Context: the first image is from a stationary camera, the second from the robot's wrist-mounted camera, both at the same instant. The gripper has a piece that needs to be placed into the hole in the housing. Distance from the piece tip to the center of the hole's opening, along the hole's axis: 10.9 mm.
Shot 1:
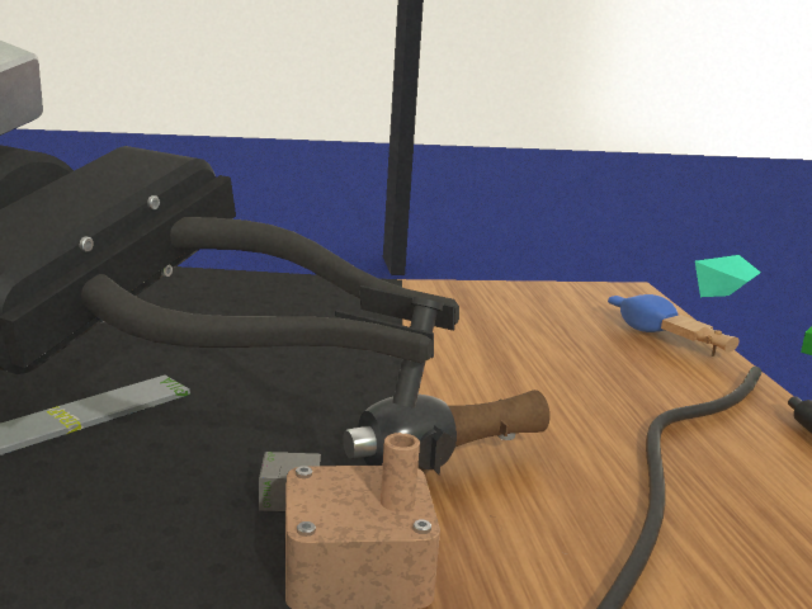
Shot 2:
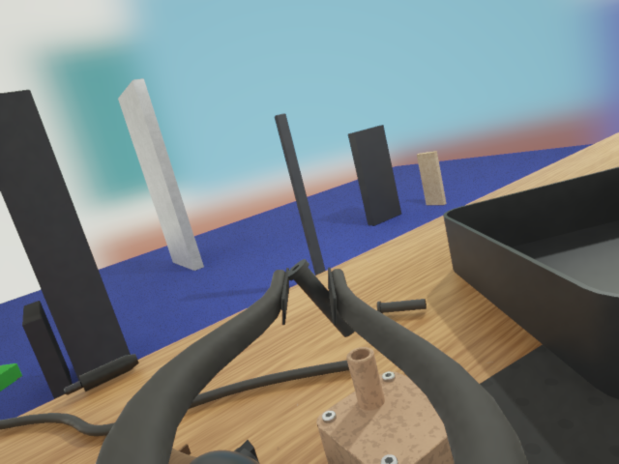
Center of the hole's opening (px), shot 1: (402, 440)
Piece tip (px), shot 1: (403, 405)
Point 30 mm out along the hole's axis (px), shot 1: (408, 348)
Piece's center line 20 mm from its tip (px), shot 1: (418, 340)
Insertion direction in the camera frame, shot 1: [-0.06, 0.94, 0.33]
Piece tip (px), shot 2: (350, 330)
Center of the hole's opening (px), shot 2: (359, 353)
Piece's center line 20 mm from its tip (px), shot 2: (316, 292)
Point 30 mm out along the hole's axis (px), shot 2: (342, 282)
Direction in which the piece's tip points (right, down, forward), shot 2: [0.64, 0.75, 0.19]
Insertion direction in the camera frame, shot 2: [0.24, 0.95, 0.22]
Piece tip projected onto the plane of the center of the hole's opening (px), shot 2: (356, 355)
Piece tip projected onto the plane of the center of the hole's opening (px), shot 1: (401, 438)

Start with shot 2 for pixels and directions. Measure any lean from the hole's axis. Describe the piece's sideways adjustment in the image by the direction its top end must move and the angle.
Right, 25°

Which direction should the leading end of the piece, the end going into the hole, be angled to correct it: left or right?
left

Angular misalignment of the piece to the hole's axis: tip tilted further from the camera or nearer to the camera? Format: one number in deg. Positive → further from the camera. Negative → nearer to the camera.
+1

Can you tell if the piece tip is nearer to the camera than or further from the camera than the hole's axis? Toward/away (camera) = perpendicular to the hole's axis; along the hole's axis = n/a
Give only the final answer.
Nearer

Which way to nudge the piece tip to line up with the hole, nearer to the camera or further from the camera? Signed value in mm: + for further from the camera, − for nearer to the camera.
+0.9

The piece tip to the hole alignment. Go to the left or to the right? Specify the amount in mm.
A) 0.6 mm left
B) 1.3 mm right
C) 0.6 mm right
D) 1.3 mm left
B
